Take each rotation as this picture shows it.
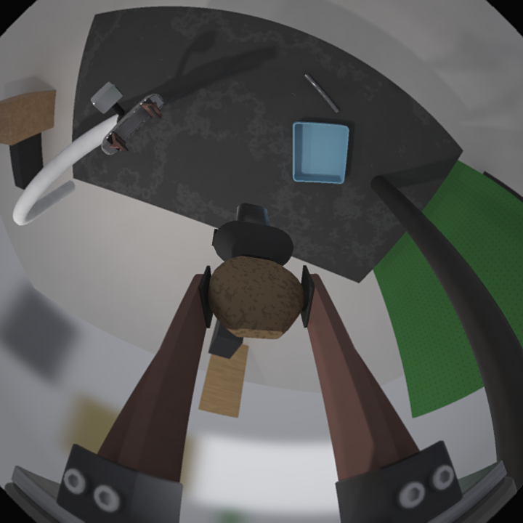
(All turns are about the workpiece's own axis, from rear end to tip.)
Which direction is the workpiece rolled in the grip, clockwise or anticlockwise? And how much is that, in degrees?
clockwise, 14°
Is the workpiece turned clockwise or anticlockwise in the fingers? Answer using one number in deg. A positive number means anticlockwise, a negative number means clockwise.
-14
